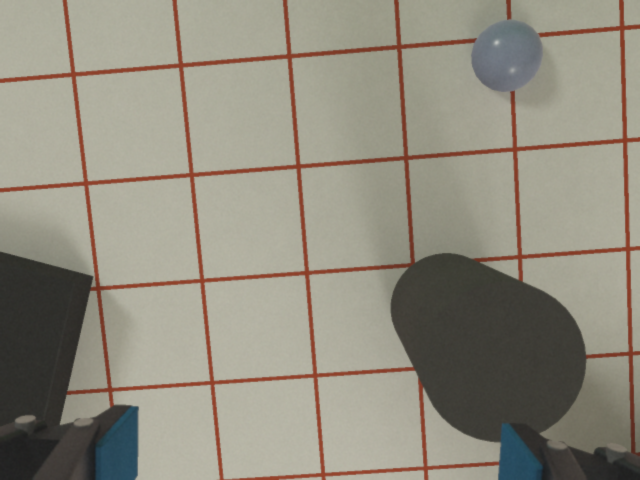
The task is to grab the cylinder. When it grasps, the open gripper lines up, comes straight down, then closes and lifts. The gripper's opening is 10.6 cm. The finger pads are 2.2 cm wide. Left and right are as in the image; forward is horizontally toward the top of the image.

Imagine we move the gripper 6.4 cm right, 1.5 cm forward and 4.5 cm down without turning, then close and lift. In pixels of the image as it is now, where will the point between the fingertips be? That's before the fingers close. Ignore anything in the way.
[490, 352]

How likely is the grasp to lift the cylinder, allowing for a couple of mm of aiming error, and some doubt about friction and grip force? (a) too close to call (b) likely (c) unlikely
b

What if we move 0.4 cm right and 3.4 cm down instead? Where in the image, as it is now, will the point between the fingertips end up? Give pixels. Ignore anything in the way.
[330, 402]
